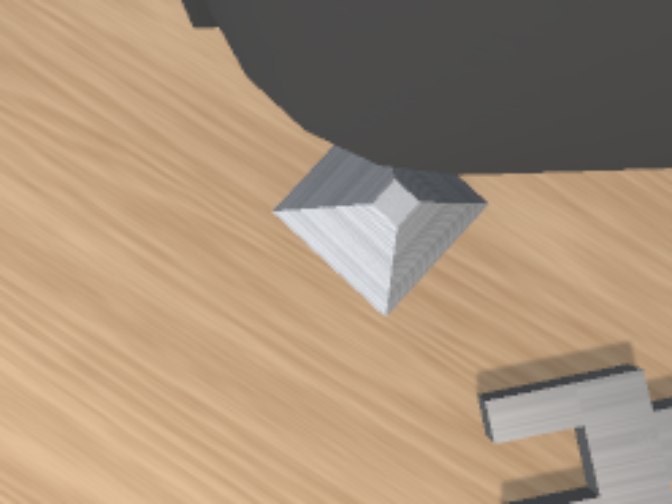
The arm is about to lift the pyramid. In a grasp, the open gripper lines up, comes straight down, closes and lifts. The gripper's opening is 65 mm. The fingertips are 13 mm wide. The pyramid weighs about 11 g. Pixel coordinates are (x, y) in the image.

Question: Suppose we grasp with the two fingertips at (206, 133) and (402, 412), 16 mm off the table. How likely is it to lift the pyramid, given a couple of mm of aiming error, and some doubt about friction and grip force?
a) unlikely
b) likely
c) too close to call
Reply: a
